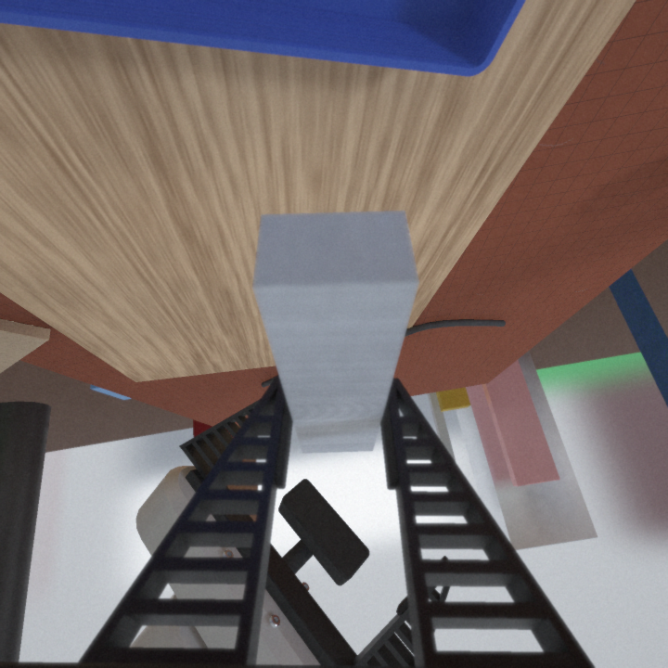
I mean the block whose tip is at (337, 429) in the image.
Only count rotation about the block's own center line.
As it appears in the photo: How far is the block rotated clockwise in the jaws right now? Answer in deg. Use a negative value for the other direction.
-2
